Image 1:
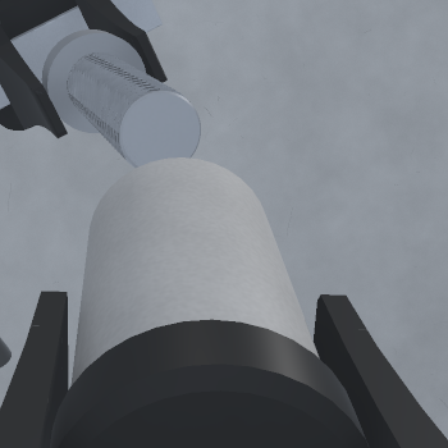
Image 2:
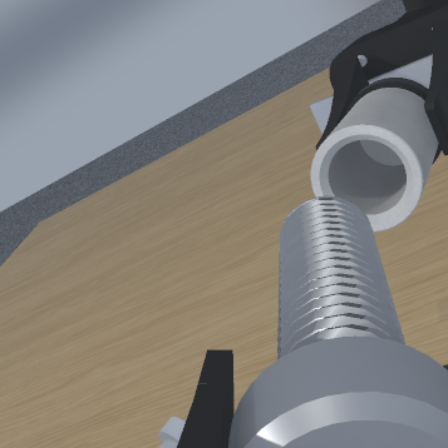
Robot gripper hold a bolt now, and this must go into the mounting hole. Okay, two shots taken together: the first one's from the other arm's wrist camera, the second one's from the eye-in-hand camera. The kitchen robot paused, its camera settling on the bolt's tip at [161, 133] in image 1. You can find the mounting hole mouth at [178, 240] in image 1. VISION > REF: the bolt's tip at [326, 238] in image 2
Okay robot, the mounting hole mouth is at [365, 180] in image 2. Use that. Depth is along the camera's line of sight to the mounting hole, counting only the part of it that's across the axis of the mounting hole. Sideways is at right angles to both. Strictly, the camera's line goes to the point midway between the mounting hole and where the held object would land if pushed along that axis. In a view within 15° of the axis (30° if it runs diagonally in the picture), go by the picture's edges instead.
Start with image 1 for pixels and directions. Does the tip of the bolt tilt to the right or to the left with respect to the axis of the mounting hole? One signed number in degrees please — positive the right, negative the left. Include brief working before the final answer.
Tip at [161, 133]
50 mm back along its center line: [110, 93]
If it were straight, that would be at [155, 74]
The difference has a component of 46.9 px to the left
At about 3.5 px/mm, that's 46.9 / 3.5 = 13.4 mm
Its back end leans asin(13.4 / 50) = 16° that way, so its tip points to the right
=> 16

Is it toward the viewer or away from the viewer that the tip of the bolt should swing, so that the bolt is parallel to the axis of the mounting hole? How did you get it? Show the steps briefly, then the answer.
Tip at [161, 133]
50 mm back along its center line: [110, 93]
If it were straight, that would be at [155, 74]
The difference has a component of 11.9 px away from the viewer
At about 3.37 px/mm, that's 11.9 / 3.37 = 3.5 mm
Its back end leans asin(3.5 / 50) = 4° that way, so its tip points toward the viewer
=> Away

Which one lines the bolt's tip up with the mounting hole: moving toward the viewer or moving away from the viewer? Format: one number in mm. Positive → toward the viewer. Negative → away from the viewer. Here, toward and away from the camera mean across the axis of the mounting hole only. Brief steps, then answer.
Image 1: tip at [161, 133], mounting hole at [178, 240]
Image 2: tip at [326, 238], mounting hole at [365, 180]
Let g be the gap along the axis, d the offset away from image 1's camera, and s the offset to the right in image 1
s ≈ -1.0 mm
In image 1 it looks 23.9 mm out along the axis: 0.47 g - 0.88 d - 0.01 s = 23.9
In image 2 it looks 14.6 mm out along the axis: 0.37 g + 0.68 d + 0.64 s = 14.6
Solving: g = 46.0 mm, d = -2.6 mm
=> -2.6
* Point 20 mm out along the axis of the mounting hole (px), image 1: [172, 191]
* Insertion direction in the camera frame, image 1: [0.01, 0.30, -0.96]
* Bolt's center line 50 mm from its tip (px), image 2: [343, 373]
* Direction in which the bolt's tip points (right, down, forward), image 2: [0.00, -0.29, 0.96]
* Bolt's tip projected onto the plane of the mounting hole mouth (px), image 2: [366, 170]
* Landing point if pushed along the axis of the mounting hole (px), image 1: [171, 227]

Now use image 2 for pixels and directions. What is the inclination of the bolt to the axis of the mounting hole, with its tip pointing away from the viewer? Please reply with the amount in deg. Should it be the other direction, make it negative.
8

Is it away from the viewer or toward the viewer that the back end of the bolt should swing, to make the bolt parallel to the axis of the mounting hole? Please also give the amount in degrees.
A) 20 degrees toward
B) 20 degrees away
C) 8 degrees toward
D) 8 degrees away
D
